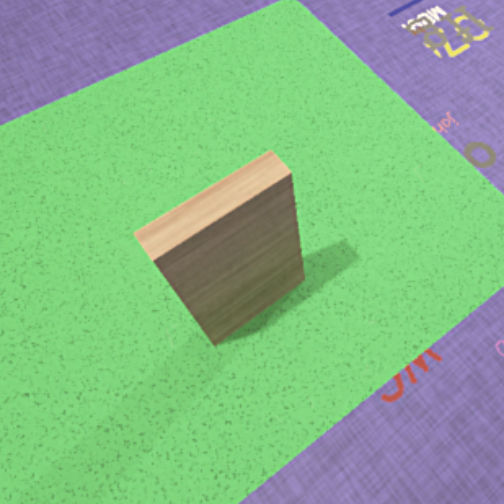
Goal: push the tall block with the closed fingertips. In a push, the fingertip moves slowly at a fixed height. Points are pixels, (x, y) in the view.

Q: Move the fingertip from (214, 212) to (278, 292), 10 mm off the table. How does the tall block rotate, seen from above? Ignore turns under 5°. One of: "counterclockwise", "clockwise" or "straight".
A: clockwise
